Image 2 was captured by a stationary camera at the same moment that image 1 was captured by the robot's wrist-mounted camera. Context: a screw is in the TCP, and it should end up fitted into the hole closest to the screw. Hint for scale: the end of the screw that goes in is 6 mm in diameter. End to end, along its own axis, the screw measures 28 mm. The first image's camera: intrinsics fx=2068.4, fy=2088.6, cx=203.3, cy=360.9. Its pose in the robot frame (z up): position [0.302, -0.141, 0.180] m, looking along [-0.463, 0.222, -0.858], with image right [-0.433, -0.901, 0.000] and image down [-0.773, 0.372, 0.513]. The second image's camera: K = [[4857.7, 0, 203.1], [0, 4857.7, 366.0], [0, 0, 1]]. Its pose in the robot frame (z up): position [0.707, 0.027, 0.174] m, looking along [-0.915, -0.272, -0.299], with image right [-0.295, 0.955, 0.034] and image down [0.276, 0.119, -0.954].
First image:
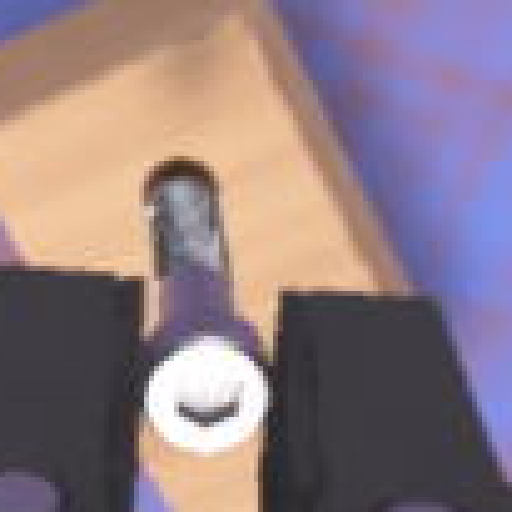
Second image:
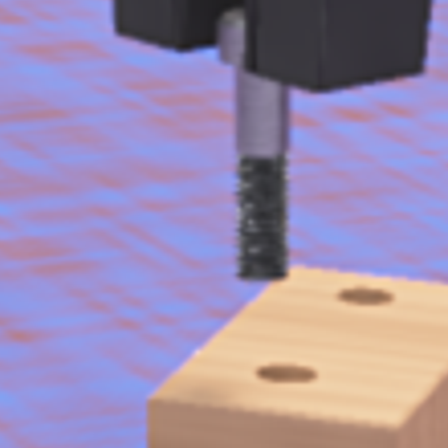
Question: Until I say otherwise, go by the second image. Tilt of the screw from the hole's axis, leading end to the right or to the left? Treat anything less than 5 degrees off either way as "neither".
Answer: neither

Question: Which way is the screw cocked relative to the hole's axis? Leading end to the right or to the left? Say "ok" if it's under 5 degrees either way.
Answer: ok

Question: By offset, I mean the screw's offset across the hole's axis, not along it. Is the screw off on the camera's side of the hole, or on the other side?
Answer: the camera's side

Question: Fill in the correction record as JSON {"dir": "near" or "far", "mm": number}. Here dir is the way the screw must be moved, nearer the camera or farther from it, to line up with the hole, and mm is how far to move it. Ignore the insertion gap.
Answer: {"dir": "far", "mm": 2.7}
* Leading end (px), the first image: [184, 210]
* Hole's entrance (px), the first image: [180, 192]
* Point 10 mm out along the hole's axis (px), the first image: [179, 247]
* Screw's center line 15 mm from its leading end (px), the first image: [196, 304]
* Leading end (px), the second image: [262, 278]
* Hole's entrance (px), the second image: [286, 374]
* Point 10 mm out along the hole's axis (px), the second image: [290, 284]
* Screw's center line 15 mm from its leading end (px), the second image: [262, 138]
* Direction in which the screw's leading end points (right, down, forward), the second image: [0.00, 0.97, 0.25]
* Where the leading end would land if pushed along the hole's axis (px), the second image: [258, 380]
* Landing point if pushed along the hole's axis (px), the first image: [185, 149]

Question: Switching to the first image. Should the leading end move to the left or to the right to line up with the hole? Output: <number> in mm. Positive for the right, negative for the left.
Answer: -0.3

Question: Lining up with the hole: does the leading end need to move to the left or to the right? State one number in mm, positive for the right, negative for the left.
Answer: -0.3
